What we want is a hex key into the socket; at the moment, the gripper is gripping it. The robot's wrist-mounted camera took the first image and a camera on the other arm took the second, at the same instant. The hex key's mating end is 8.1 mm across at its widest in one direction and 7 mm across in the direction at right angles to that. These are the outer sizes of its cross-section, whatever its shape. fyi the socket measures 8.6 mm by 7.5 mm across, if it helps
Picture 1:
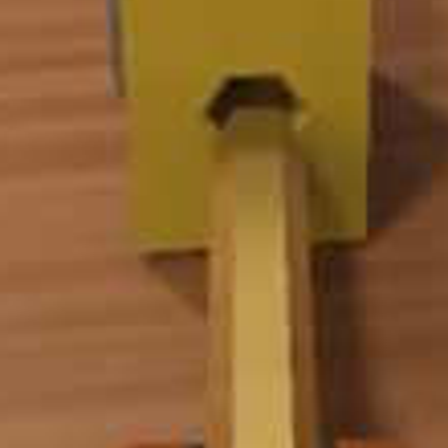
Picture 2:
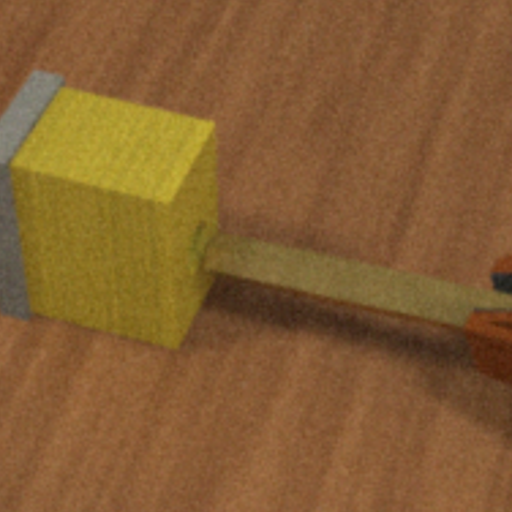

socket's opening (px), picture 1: [254, 116]
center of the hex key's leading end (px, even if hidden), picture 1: [257, 139]
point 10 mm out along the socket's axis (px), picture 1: [264, 184]
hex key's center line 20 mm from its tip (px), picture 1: [260, 263]
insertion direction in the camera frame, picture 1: [-0.11, -0.67, 0.73]
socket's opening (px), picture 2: [197, 247]
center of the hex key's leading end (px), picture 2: [211, 253]
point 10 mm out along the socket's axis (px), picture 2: [251, 260]
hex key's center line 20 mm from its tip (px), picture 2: [317, 276]
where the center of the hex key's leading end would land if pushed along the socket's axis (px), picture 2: [197, 249]
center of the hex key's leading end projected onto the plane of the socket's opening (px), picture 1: [255, 122]
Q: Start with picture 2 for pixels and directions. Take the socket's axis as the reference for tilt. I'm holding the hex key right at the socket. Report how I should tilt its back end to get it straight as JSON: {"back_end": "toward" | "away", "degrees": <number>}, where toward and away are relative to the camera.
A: {"back_end": "away", "degrees": 7}
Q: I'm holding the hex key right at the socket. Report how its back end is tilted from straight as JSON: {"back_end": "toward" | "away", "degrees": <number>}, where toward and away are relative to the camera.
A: {"back_end": "toward", "degrees": 7}
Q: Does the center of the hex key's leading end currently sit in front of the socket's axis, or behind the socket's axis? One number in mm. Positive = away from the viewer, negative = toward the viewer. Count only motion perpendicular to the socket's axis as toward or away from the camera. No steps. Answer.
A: 0.5
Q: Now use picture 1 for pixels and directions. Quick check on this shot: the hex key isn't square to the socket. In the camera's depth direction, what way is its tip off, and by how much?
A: Away from the camera, 6°
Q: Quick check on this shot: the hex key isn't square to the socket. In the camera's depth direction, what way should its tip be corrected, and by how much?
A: Toward the camera, 6°
